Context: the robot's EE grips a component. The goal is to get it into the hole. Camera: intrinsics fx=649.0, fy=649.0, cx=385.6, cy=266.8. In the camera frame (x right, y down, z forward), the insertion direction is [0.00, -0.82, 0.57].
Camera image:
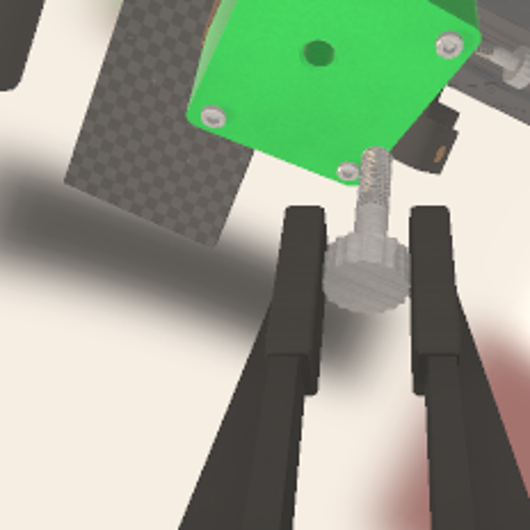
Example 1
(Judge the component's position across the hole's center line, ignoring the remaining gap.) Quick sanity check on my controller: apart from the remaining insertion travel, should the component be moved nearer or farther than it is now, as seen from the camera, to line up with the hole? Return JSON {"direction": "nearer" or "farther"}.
{"direction": "nearer"}
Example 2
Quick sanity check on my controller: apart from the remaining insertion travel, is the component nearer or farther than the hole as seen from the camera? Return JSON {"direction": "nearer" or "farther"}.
{"direction": "farther"}
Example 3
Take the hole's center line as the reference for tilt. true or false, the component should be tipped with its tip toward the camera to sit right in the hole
true
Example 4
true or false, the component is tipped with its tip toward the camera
false
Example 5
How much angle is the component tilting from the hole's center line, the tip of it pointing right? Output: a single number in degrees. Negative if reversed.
3.1
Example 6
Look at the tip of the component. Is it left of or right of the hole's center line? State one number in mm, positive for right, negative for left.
12
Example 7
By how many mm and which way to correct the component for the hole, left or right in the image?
12 mm left
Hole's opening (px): (319, 56)
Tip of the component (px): (376, 157)
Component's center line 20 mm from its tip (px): (370, 237)
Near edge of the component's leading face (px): (378, 145)
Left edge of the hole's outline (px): (303, 55)
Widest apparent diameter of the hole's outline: 32 px
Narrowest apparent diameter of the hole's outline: 26 px
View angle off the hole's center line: 37.5 deg
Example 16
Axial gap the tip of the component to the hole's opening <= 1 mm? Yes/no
No
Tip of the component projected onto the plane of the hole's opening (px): (377, 71)
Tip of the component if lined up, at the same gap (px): (311, 143)
